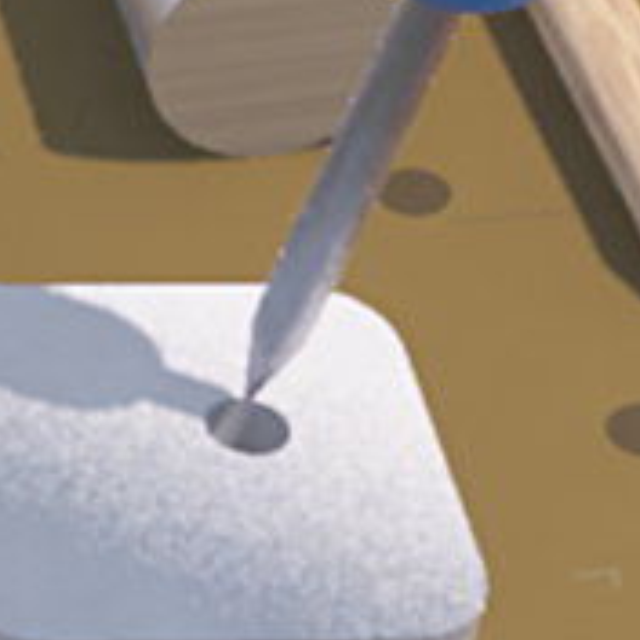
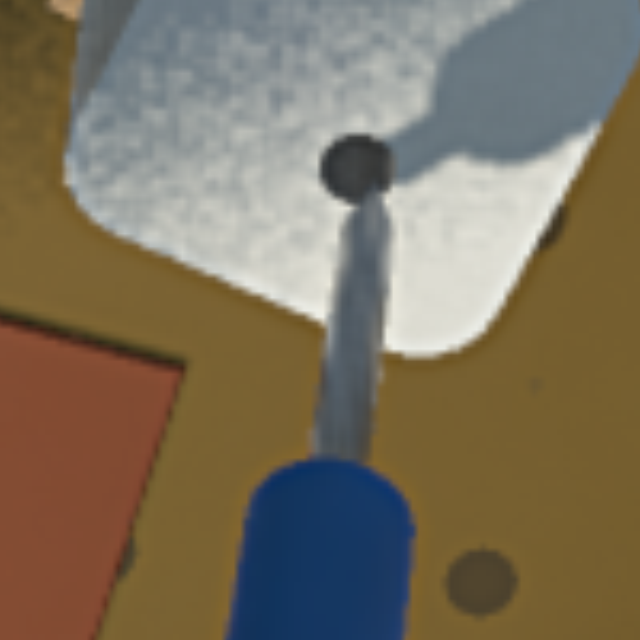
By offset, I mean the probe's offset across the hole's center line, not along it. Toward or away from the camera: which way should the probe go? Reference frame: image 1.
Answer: Toward the camera
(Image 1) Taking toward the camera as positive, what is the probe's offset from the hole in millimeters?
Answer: -1.0 mm
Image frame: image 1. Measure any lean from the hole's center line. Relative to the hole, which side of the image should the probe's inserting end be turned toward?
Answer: Right
